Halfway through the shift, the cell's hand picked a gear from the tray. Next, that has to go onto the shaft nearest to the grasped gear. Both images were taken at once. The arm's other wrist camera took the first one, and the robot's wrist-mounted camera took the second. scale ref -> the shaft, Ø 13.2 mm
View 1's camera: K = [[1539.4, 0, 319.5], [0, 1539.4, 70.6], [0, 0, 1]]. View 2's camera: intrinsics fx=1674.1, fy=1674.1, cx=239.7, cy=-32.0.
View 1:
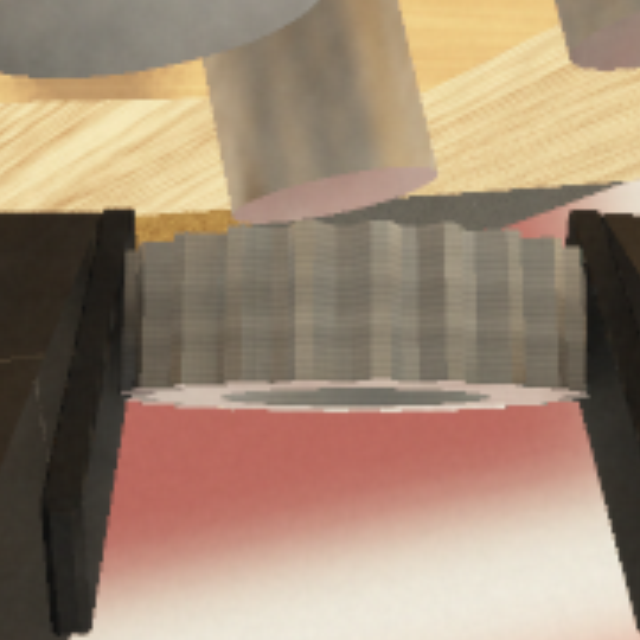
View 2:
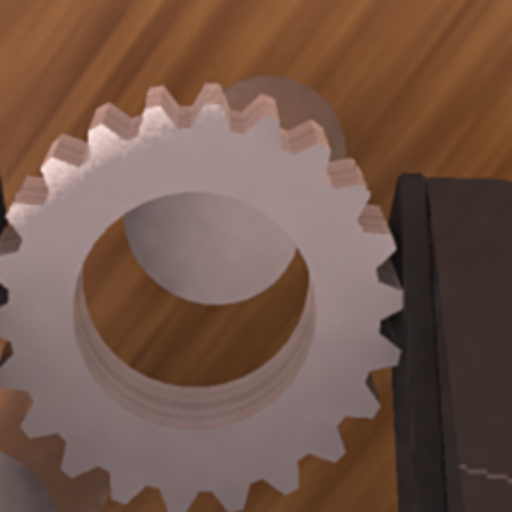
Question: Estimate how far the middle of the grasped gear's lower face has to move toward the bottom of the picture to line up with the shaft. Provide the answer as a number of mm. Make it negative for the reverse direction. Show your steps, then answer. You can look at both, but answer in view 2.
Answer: Leading end at [195, 277], shaft at [211, 214]
Gap along the axis ≈ 4.7 mm
Pushed straight on, it lands at [209, 260]
Its miss has a component of 46.1 px toward the bottom of the picture
Scale that way ≈ 13.67 px/mm
Offset = 46.1 / 13.67 = 3.4 mm
=> -3.4

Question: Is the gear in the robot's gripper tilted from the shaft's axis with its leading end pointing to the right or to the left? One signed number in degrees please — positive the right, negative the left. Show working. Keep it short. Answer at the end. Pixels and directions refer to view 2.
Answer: Leading end at [195, 277]
10 mm back along its center line: [194, 320]
If it were straight, that would be at [162, 317]
The difference has a component of 31.3 px to the right
At about 15.4 px/mm, that's 31.3 / 15.4 = 2.0 mm
Its rear end leans asin(2.0 / 10) = 12° that way, so its leading end points to the left
=> -12

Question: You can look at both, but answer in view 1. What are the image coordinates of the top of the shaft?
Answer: [335, 196]

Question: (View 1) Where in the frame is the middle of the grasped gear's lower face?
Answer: [354, 260]

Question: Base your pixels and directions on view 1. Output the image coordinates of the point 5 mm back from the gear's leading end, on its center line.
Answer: [354, 345]

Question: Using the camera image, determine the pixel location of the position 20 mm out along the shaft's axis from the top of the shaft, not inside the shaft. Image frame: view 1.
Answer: [404, 521]

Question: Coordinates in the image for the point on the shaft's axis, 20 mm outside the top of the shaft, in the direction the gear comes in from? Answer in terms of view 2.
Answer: [144, 287]

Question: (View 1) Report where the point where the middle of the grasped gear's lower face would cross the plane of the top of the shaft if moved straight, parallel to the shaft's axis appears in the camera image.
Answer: [338, 185]

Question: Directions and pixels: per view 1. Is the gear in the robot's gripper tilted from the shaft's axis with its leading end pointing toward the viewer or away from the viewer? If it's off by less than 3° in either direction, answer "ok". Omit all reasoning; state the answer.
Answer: ok

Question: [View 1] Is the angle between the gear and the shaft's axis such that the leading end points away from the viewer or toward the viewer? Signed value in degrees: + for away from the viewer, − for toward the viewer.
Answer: 1
